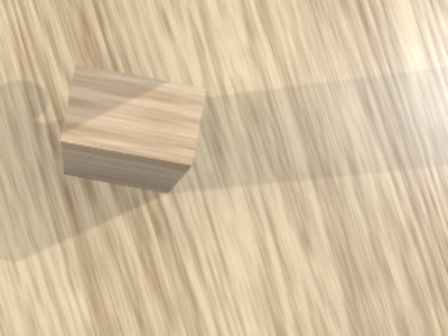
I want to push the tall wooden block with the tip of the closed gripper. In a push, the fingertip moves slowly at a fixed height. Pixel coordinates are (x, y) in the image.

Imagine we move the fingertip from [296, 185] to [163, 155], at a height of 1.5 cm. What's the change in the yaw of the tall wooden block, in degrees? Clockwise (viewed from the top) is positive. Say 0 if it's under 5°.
0
